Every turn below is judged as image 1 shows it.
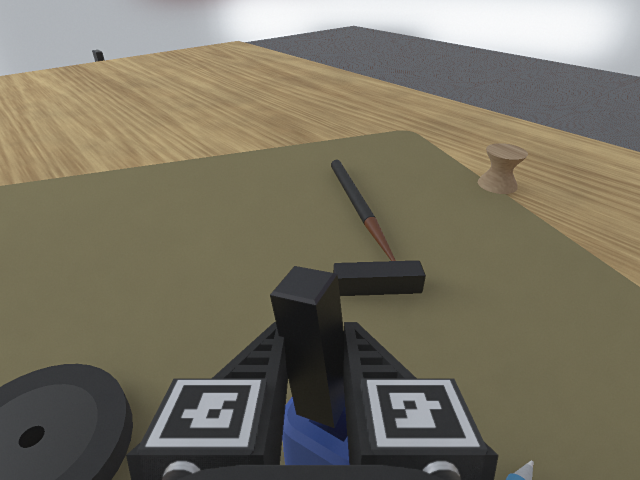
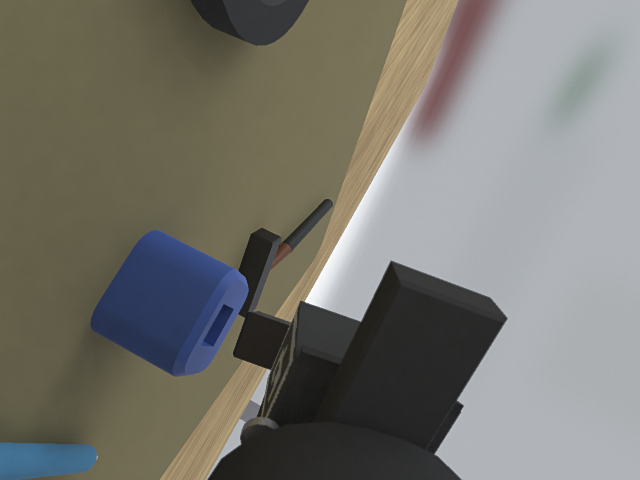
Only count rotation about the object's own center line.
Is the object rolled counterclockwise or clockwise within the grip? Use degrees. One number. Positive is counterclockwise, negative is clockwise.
-25

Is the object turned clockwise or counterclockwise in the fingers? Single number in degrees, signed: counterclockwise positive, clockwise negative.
-25
